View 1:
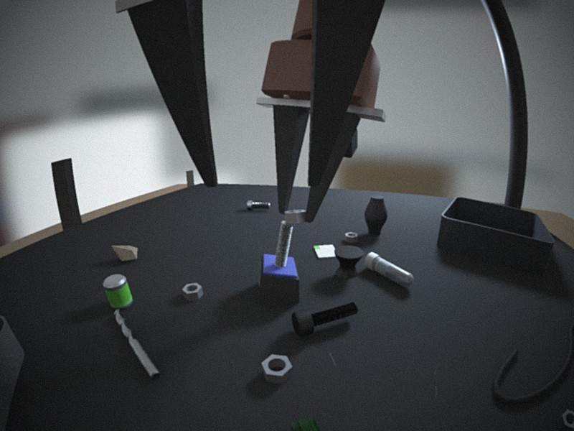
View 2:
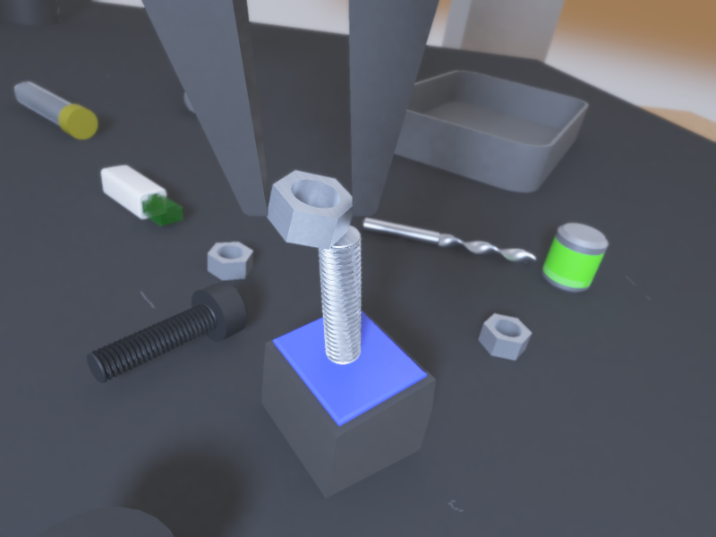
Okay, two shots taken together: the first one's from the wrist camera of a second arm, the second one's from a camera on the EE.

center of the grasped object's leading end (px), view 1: (295, 222)
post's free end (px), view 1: (287, 222)
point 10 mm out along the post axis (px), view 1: (289, 210)
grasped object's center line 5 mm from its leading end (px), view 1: (295, 215)
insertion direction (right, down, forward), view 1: [-0.17, 0.95, 0.28]
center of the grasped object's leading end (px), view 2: (307, 225)
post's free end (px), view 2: (339, 234)
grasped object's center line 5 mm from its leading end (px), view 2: (312, 206)
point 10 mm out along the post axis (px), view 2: (337, 196)
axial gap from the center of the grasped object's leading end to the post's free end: 2.6 mm
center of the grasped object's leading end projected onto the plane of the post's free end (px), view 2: (308, 234)
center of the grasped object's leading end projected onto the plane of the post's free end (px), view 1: (295, 225)

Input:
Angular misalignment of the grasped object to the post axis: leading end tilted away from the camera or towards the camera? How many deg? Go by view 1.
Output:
towards, 8°

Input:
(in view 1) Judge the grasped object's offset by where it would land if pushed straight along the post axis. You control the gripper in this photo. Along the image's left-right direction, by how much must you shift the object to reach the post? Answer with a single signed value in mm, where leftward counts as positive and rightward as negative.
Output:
+6.4 mm

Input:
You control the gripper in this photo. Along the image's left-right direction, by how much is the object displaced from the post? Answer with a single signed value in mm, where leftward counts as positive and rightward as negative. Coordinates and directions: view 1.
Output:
-6.4 mm

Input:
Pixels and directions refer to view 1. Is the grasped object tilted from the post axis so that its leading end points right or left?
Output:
right

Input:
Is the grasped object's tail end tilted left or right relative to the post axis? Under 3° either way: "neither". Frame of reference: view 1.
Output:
left

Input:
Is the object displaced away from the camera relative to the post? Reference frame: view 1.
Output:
No

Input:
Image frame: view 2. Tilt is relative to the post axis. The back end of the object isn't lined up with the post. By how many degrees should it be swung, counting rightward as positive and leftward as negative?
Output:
-16°

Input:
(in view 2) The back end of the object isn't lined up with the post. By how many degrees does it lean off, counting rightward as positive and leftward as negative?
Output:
+16°
